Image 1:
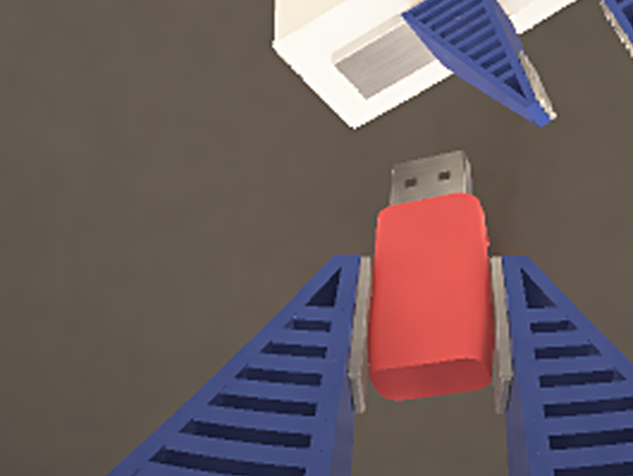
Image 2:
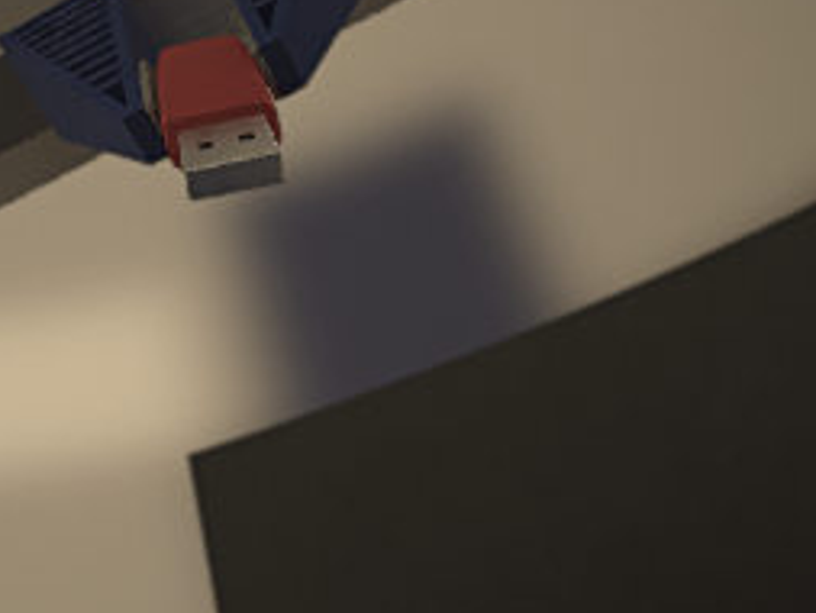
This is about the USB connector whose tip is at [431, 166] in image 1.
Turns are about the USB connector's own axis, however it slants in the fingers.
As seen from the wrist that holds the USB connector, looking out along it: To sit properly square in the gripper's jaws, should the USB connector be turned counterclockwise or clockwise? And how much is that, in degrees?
Clockwise, 16°
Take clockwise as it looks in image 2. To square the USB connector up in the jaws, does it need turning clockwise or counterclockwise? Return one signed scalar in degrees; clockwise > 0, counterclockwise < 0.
-16
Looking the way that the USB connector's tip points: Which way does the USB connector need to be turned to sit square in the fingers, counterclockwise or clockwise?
Clockwise
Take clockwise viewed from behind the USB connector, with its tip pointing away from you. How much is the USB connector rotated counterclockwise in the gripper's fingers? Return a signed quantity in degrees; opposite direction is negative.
16
